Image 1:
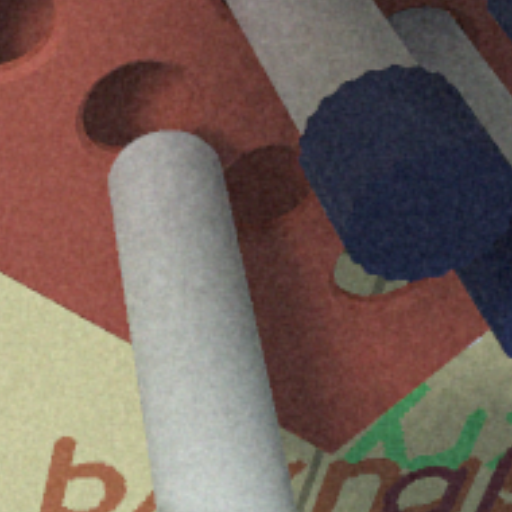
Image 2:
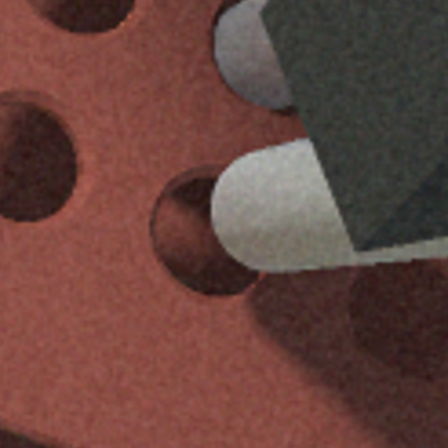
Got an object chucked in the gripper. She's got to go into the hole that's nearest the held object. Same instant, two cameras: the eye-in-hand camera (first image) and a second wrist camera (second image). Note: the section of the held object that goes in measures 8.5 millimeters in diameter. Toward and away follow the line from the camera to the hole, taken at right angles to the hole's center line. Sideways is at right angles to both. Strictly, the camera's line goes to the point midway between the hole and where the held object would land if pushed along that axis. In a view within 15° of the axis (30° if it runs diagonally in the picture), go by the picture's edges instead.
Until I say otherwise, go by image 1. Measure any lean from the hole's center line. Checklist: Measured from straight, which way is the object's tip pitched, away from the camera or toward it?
The tip is pitched 2° toward the camera.
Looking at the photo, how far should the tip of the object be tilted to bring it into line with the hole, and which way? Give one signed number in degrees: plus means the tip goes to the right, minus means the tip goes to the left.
-8°
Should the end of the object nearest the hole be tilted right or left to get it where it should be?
left
